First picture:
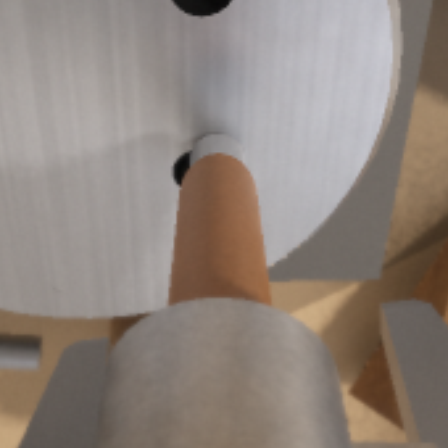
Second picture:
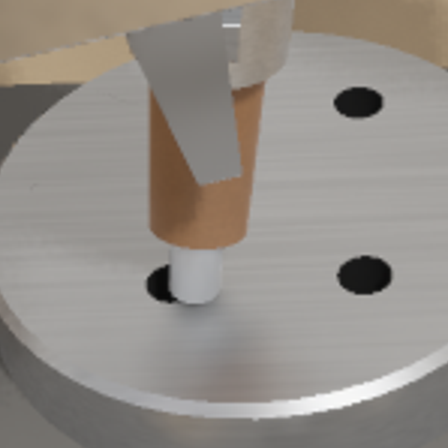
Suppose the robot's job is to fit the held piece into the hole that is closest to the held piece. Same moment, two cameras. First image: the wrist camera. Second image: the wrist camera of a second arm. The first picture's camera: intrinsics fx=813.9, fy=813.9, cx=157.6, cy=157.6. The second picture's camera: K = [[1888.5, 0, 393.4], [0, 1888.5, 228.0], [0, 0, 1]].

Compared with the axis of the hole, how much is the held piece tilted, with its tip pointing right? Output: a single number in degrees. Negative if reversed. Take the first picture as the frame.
2
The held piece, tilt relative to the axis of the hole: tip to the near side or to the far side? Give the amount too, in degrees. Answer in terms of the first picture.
8° to the far side
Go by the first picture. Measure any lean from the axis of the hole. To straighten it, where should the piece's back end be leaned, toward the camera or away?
It should be leaned away from the camera.
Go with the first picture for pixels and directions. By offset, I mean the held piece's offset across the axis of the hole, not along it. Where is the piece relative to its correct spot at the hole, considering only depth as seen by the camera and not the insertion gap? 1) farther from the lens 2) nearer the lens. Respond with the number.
2
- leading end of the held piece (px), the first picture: (217, 157)
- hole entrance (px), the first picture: (201, 172)
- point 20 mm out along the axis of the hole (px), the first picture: (210, 313)
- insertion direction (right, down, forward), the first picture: [0.00, -0.60, 0.80]
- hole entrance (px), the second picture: (173, 283)
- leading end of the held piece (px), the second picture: (194, 287)
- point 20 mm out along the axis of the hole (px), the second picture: (154, 147)
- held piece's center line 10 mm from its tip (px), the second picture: (198, 218)
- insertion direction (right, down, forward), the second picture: [0.02, 0.73, 0.68]
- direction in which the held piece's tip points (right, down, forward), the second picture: [-0.11, 0.76, 0.64]
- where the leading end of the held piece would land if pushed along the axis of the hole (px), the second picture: (195, 292)
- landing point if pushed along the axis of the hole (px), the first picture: (217, 152)
